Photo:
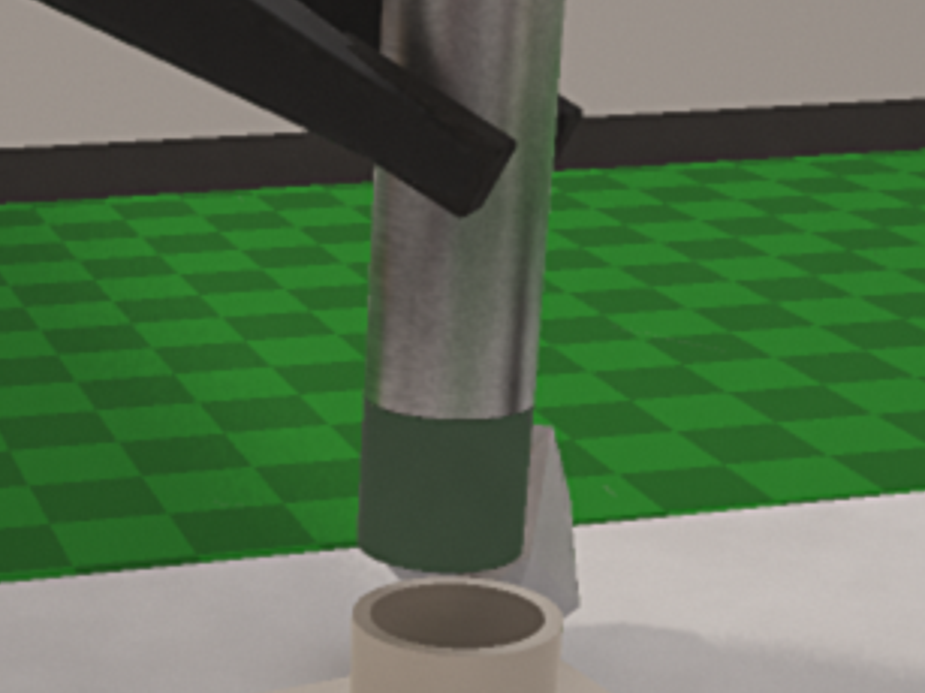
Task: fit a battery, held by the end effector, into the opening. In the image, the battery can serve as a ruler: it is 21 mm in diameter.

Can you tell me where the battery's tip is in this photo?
[439, 548]
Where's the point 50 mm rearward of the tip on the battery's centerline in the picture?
[464, 147]
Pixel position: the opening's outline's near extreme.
[456, 648]
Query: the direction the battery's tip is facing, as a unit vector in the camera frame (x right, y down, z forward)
[-0.01, 0.93, 0.38]
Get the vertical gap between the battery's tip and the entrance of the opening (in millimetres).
7.3 mm
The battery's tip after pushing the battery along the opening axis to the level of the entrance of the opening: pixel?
[437, 601]
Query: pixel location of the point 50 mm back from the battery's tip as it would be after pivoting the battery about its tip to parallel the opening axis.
[456, 150]
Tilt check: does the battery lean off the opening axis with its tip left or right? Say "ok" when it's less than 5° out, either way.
ok
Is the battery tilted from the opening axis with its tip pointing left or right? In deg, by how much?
left, 1°
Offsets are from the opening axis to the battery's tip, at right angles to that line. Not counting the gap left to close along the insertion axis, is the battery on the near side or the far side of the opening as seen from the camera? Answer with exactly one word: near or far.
far
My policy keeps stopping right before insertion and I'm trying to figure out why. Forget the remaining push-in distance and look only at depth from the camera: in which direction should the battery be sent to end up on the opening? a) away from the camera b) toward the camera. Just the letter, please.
b
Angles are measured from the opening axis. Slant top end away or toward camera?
toward
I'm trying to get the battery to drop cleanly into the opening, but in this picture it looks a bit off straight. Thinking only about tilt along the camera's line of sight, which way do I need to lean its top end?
Toward the camera
